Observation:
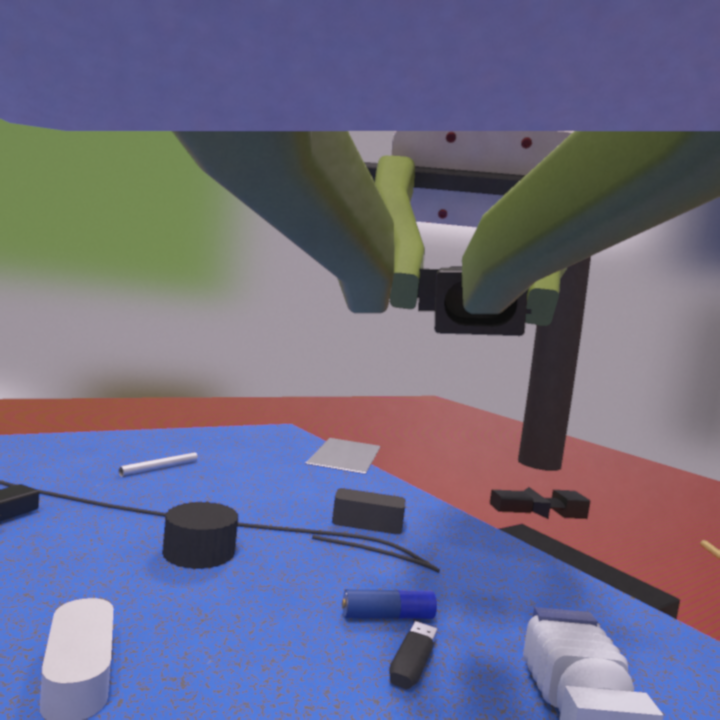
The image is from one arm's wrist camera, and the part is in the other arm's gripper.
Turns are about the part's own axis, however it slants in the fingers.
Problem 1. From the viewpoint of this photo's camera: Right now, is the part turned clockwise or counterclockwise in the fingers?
Counterclockwise
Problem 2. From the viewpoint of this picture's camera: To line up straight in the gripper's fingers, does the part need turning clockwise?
Yes
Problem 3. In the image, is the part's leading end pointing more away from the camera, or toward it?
Toward
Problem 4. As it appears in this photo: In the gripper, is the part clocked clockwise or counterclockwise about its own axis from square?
Counterclockwise
